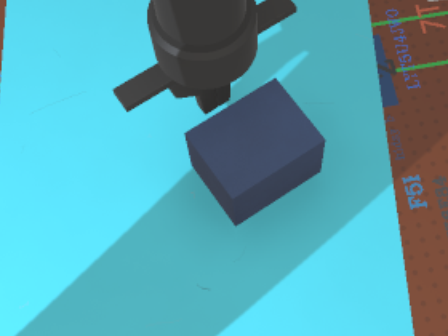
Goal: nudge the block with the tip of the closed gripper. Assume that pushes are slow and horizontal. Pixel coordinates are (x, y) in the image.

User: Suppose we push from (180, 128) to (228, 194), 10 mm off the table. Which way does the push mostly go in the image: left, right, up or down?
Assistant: down

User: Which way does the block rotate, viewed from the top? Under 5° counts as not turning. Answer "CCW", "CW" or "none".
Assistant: CCW
